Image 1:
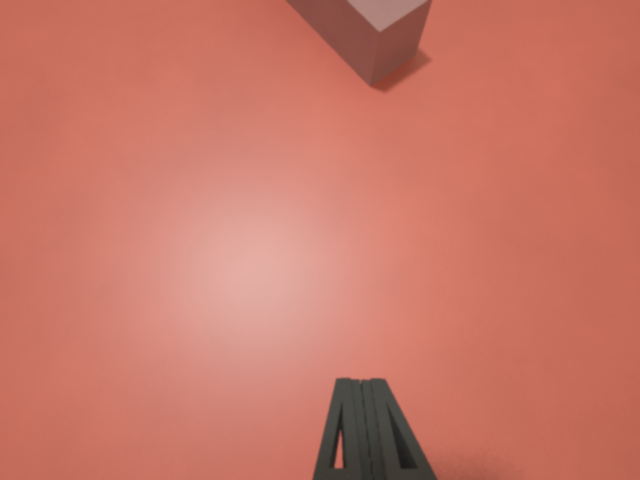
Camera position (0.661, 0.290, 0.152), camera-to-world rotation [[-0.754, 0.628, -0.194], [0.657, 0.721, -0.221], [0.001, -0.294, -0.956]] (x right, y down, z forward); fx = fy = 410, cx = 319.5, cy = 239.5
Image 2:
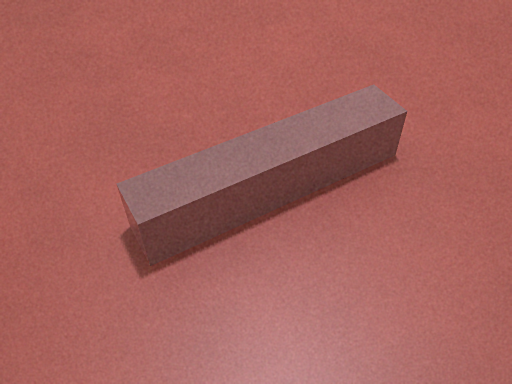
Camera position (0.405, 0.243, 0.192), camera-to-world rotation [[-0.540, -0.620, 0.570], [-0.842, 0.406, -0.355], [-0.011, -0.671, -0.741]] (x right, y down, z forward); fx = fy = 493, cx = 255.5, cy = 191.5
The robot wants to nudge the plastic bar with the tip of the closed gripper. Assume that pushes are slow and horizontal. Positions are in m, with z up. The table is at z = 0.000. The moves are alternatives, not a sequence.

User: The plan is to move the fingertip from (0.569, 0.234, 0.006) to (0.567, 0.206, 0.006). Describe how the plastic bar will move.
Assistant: It slides along with almost no turn.

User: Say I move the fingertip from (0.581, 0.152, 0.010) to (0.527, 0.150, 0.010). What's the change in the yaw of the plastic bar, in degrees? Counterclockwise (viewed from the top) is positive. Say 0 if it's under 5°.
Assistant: 32

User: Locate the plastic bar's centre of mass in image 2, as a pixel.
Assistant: (271, 167)

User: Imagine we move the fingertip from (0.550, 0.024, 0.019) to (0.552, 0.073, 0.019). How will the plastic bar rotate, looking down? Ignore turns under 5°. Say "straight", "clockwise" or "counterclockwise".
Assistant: straight
